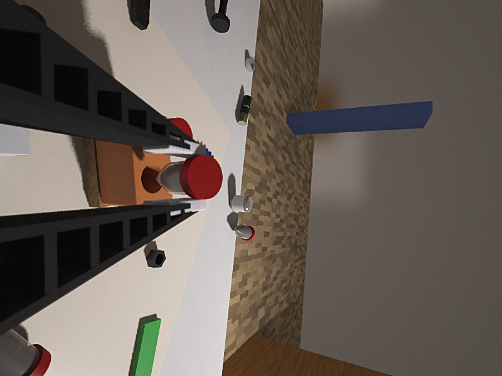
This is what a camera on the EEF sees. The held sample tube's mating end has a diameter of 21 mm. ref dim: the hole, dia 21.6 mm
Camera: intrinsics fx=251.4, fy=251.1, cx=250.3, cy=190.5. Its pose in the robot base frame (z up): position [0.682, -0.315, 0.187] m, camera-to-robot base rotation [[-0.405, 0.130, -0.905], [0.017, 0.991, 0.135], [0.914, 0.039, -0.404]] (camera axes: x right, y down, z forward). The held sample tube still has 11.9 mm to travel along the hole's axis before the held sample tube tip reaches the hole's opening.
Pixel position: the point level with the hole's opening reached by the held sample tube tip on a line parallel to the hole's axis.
[146, 178]
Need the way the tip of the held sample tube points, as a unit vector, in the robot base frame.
[-0.28, 0.06, -0.96]
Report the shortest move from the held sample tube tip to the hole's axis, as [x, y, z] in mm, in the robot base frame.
[-5.7, 0.7, 0.0]
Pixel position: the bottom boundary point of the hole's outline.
[152, 193]
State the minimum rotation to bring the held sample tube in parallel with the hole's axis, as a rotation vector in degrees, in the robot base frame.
[-4, -16, 0]
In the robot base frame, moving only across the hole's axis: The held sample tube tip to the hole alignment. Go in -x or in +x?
-x
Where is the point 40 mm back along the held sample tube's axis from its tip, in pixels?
[195, 177]
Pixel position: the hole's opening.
[153, 178]
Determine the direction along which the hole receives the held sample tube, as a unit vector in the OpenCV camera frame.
[-0.91, -0.04, 0.40]
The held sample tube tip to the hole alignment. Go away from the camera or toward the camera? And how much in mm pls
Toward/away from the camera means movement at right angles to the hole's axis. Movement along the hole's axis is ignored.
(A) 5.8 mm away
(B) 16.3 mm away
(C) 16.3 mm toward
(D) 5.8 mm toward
A
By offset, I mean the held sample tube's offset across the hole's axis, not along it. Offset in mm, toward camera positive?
5.8 mm
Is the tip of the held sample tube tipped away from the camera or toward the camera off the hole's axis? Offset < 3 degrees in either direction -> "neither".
Away
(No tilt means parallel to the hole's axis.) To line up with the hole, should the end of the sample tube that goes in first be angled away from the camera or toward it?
toward
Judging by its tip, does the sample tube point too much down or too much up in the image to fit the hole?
down
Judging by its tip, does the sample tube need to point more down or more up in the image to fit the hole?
up
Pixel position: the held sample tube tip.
[159, 178]
